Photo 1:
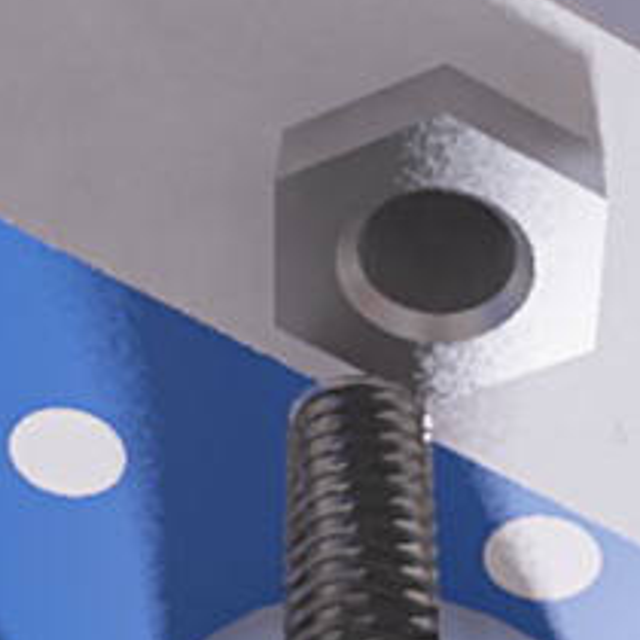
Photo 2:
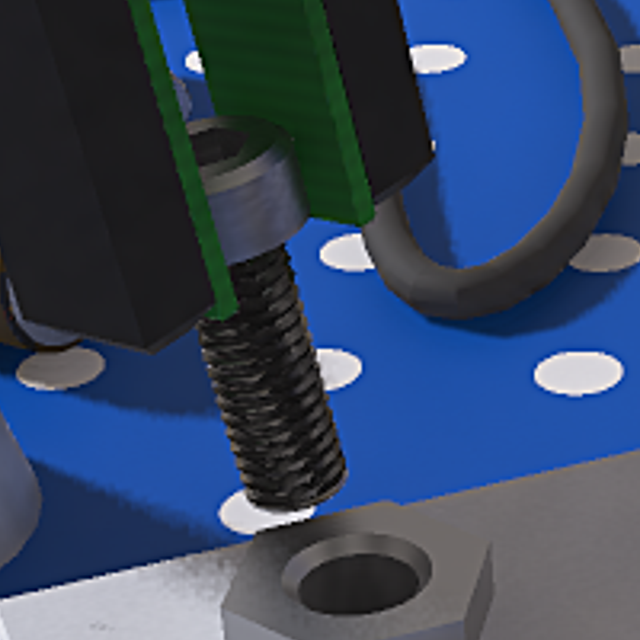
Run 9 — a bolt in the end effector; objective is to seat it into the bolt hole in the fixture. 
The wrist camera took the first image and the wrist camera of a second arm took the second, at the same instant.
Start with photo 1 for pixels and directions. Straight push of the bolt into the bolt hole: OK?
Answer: No. Swing the bolt's tail end 5° left and 7° towards the camera, pivoting on its tip. Move the bolt 3.6 mm right and 9.3 mm towards the camera. Then slide it straight in.
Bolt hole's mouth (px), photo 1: (436, 266)
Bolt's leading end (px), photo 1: (358, 417)
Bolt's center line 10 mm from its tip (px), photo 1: (360, 578)
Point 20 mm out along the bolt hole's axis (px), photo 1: (421, 563)
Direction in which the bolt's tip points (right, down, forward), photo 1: [0.01, -0.56, 0.83]
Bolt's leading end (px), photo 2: (298, 486)
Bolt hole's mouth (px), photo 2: (357, 573)
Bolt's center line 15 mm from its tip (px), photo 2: (246, 306)
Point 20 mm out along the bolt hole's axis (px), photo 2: (329, 325)
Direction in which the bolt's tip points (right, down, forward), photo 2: [0.18, 0.81, 0.56]
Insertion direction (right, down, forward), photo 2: [0.03, 0.82, 0.58]
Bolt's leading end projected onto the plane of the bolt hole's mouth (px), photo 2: (301, 511)
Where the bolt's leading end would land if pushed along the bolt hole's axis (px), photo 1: (361, 390)
